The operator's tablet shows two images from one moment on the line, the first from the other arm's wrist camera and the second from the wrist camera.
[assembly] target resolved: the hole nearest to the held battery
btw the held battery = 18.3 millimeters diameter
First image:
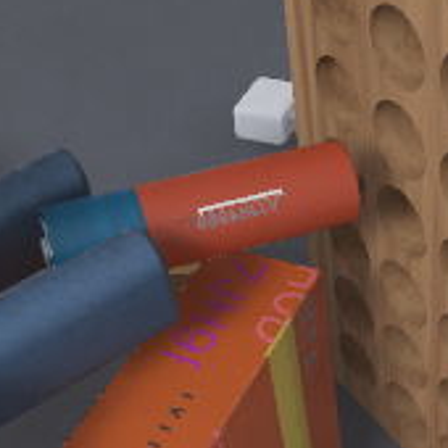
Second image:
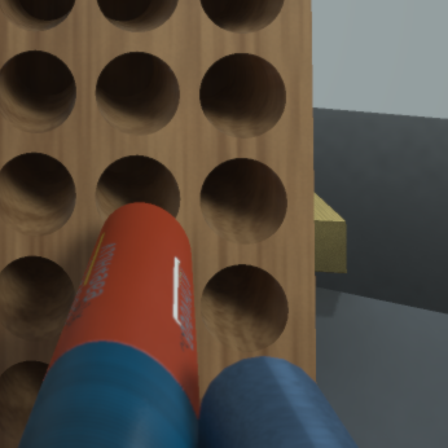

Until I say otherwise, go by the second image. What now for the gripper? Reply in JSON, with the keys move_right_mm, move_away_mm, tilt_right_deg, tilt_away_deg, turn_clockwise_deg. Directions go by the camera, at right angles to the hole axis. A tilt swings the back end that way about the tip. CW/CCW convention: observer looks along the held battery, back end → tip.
{"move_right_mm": 1.4, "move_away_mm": -3.8, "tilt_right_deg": 10, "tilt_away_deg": 7, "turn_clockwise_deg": 0}
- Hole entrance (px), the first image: (399, 141)
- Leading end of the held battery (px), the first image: (344, 180)
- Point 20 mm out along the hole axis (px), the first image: (323, 176)
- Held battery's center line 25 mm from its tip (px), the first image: (234, 207)
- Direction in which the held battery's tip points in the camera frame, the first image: [0.89, -0.21, 0.40]
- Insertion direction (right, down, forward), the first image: [0.79, -0.37, 0.50]
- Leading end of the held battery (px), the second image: (144, 249)
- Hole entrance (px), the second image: (137, 197)
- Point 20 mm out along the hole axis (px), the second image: (150, 242)
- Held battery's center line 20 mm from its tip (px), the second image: (135, 304)
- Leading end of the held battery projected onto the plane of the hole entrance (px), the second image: (135, 215)
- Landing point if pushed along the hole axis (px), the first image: (398, 154)
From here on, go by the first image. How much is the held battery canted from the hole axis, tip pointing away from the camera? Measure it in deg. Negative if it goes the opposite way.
-5.5
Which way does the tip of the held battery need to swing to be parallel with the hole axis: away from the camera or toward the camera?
Away
